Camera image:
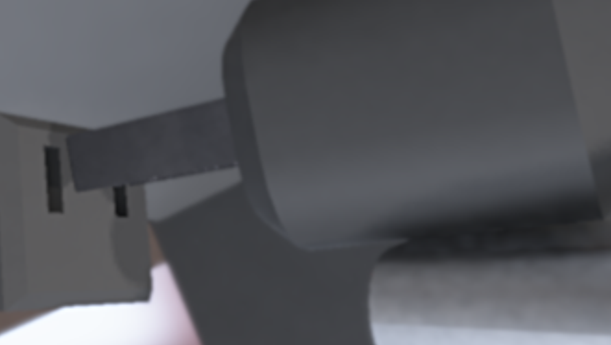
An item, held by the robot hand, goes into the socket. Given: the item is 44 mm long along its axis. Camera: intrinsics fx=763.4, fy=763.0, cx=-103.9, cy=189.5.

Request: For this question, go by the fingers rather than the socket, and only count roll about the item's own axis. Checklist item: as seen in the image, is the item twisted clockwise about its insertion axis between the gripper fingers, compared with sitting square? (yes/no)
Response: Yes

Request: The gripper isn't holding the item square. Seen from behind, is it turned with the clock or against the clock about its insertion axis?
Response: It's turned with the clock.

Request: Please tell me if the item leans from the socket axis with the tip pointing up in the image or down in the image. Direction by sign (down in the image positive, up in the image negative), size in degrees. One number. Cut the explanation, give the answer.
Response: 1.1

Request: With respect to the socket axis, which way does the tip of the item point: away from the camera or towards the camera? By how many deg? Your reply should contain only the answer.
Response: 6.7 degrees towards

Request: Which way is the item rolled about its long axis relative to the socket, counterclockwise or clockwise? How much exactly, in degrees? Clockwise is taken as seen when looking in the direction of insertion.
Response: 7.8 degrees counterclockwise

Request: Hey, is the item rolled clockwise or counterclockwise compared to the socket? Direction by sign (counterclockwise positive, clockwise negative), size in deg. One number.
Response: 7.8
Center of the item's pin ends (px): (100, 162)
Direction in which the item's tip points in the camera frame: [-0.72, 0.16, 0.68]
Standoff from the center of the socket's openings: 2 mm
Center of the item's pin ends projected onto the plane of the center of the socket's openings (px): (83, 165)
